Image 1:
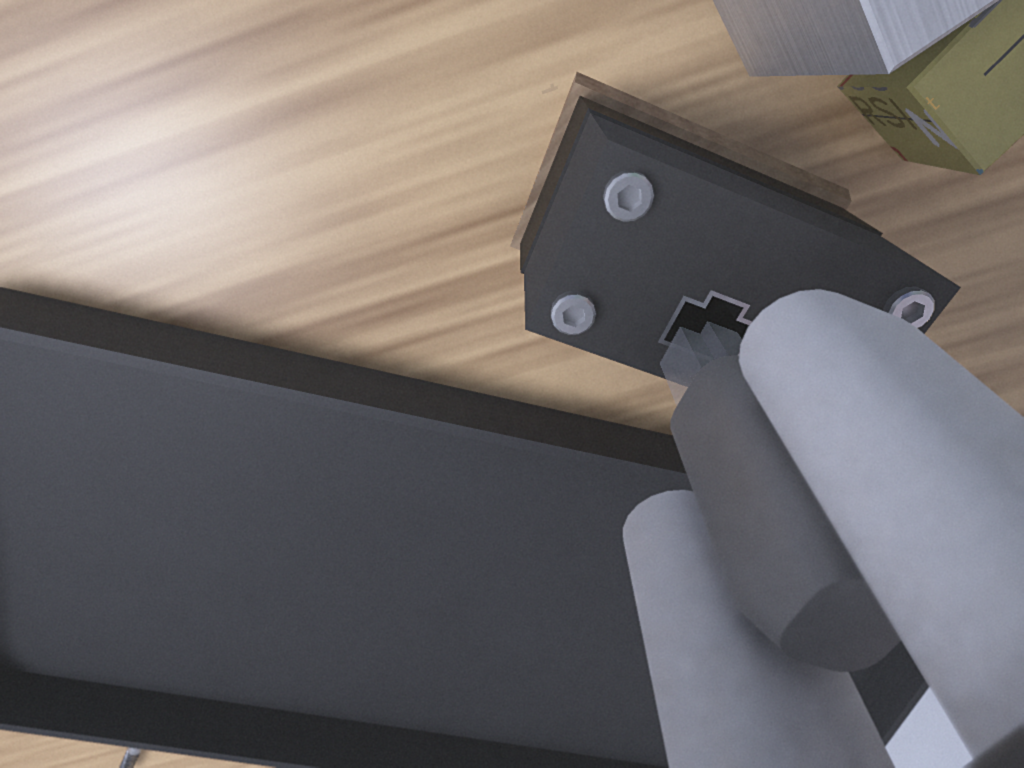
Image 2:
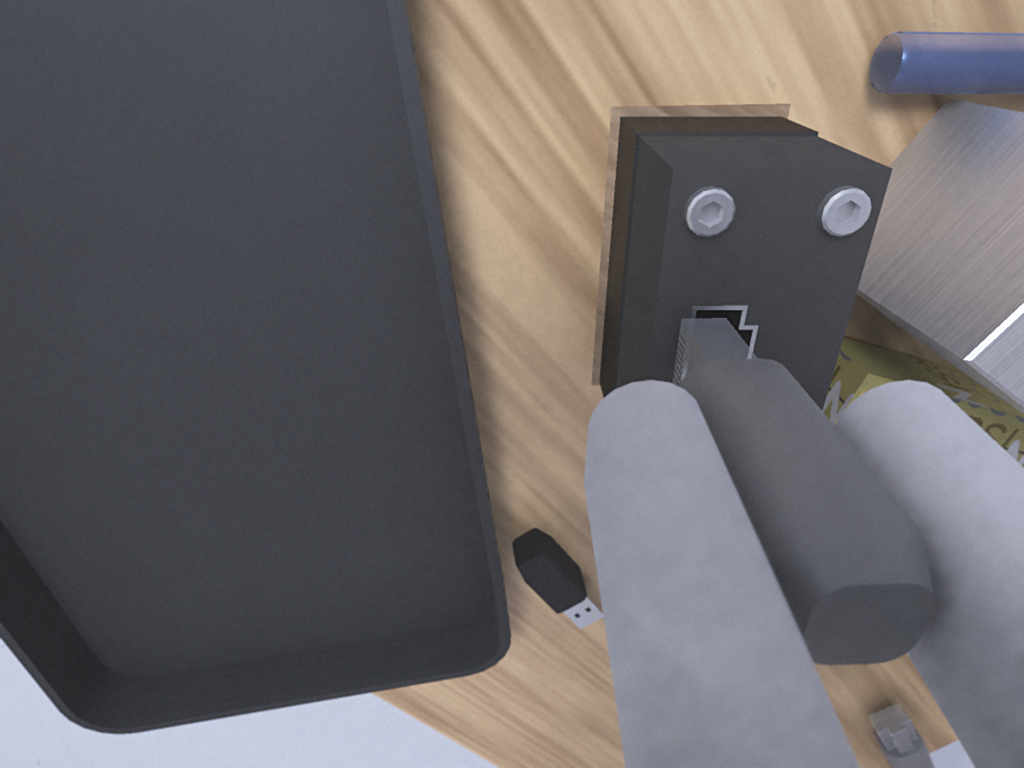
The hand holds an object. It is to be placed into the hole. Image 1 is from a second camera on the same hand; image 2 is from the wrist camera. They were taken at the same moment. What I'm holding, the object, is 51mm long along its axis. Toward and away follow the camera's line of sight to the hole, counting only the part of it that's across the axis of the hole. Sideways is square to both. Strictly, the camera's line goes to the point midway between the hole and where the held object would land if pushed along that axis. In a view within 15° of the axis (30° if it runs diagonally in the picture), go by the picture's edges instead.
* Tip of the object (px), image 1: [703, 357]
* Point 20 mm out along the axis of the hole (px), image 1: [749, 403]
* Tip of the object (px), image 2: [697, 352]
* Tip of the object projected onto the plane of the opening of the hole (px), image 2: [693, 345]

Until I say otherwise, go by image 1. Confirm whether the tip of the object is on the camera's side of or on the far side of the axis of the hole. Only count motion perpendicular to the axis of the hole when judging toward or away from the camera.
Far side

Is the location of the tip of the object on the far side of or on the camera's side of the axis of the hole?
Far side
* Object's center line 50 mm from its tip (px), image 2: [863, 621]
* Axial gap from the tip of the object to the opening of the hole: 2.3 mm
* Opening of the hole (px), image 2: [713, 345]

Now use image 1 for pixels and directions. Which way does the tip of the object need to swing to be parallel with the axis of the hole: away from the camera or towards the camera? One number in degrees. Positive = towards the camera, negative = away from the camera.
1
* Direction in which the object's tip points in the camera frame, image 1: [0.02, -0.49, 0.87]
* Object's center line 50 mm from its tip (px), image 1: [846, 622]
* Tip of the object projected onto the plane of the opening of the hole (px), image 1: [699, 349]
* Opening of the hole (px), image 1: [709, 333]
